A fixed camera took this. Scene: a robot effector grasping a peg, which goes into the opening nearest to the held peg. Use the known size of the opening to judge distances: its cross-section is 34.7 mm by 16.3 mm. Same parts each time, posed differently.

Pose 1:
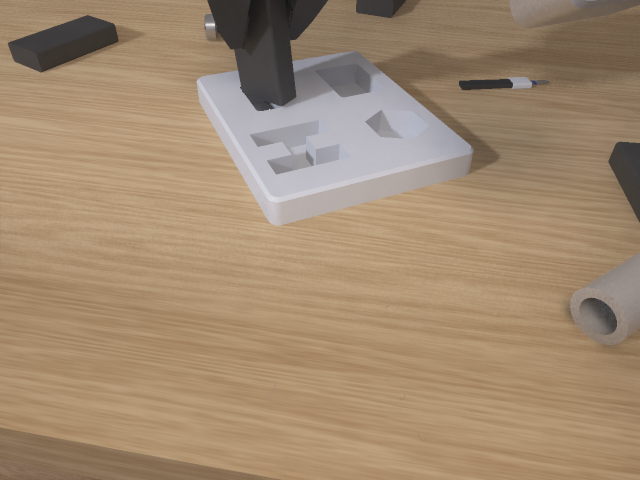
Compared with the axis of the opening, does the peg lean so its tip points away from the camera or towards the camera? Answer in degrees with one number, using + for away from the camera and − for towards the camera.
2.1
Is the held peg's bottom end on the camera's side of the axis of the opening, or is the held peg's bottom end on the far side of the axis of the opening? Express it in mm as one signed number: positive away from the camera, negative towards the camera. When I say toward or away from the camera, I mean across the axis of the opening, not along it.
-1.0
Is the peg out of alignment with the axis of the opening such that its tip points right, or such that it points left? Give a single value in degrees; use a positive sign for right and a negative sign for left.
5.2
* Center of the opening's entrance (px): [261, 96]
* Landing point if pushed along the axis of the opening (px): [269, 96]
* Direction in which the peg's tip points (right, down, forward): [0.07, 0.72, 0.69]

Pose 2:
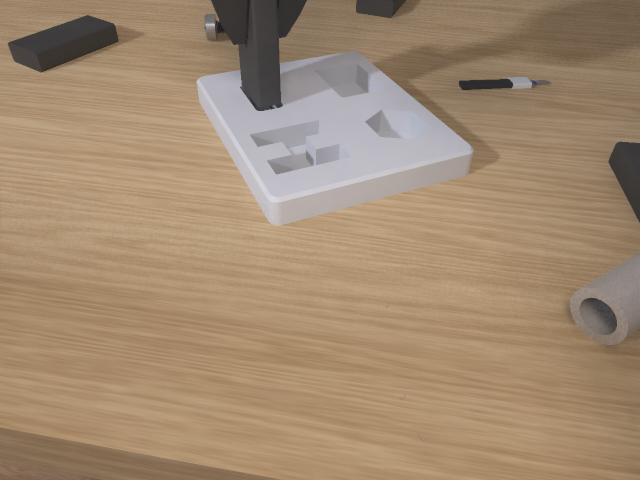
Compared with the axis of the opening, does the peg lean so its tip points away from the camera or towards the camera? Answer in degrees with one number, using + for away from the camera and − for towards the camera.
0.0
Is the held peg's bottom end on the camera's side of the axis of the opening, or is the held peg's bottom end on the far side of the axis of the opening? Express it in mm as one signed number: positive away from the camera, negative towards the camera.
0.0
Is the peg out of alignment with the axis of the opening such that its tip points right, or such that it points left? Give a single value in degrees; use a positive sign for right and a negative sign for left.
0.0
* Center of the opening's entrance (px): [261, 96]
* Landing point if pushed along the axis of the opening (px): [261, 96]
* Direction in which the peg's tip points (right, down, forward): [-0.02, 0.75, 0.66]

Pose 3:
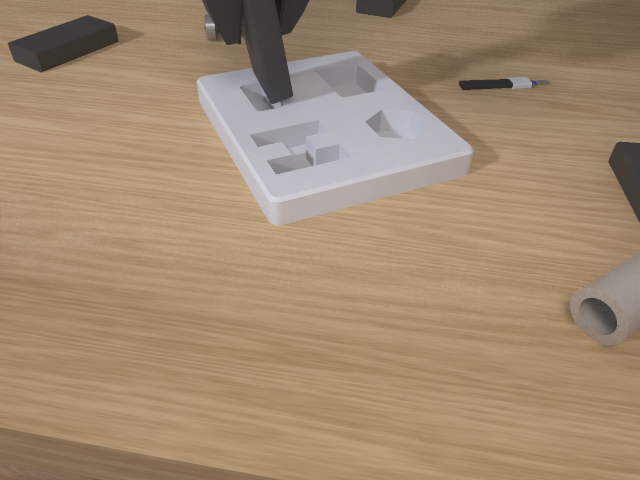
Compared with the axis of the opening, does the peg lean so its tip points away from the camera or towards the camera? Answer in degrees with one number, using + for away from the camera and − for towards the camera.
17.1
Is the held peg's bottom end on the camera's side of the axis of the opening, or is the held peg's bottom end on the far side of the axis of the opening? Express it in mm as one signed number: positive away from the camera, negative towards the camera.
1.1
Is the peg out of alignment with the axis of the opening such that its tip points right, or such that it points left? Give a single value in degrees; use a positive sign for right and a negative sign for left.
8.3
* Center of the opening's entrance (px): [261, 96]
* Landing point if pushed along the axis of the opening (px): [273, 94]
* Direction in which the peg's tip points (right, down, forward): [0.10, 0.51, 0.85]
